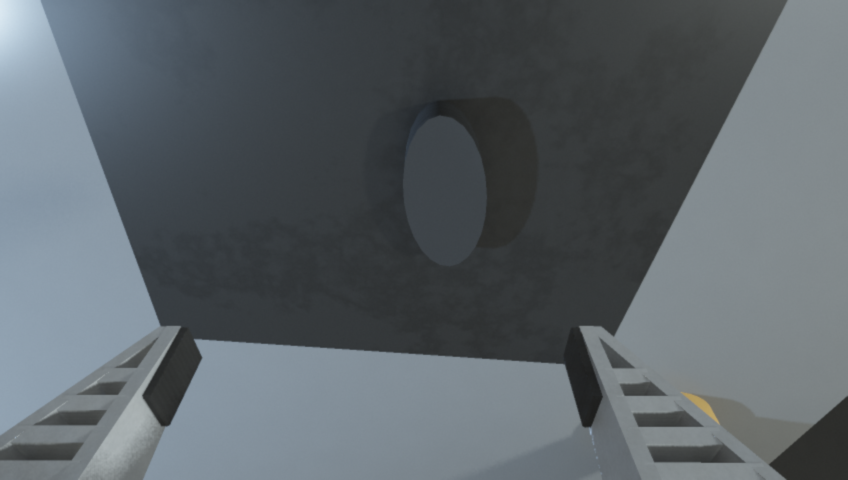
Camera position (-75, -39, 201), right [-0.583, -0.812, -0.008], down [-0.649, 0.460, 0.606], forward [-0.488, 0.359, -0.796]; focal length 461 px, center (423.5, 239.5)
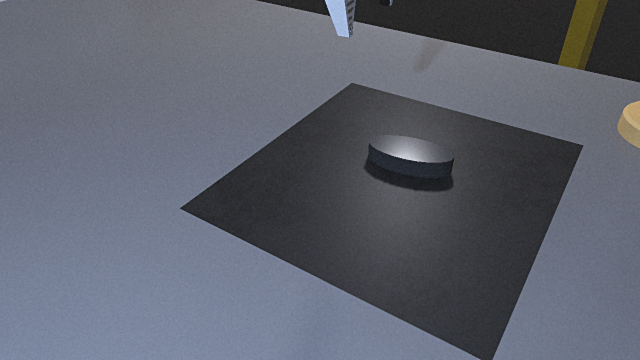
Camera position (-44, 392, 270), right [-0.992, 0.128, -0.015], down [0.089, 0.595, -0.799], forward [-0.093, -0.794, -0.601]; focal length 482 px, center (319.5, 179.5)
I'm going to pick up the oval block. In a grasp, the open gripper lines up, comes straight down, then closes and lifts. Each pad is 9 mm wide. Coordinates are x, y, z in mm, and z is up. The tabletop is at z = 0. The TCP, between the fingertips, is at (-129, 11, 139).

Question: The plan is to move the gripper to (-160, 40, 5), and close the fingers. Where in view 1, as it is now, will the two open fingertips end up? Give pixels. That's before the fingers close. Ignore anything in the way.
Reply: (318, 183) and (471, 182)

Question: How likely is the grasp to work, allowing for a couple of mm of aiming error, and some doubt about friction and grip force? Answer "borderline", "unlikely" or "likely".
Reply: unlikely
